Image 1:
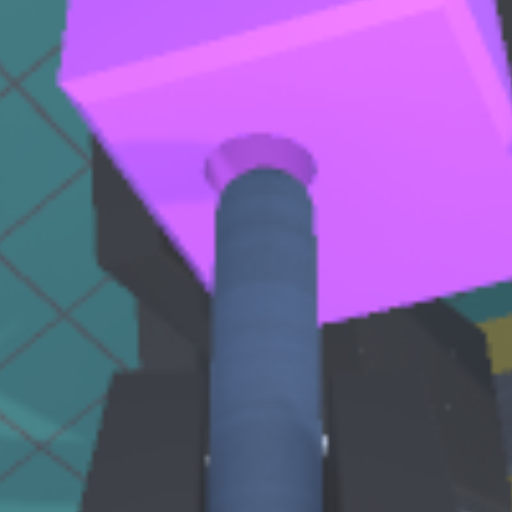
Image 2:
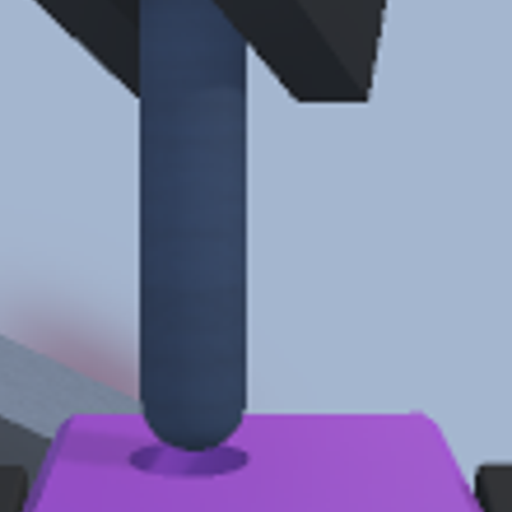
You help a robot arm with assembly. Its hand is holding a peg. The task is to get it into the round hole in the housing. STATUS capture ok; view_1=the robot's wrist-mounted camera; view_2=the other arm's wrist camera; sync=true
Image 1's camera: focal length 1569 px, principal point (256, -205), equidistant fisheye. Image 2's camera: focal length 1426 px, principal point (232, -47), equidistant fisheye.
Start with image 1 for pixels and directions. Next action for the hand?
It's lined up and straight, so push it straight in.
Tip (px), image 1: (265, 178)
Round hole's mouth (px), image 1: (260, 170)
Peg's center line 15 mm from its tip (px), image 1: (265, 343)
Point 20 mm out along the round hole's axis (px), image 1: (259, 394)
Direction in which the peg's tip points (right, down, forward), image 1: [0.00, -0.59, 0.80]
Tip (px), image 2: (193, 448)
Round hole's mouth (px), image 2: (188, 458)
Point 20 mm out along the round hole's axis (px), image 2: (187, 179)
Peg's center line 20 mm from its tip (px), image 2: (192, 168)
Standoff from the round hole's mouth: 0.8 mm
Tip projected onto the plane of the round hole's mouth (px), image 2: (193, 459)
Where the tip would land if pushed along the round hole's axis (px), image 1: (265, 170)
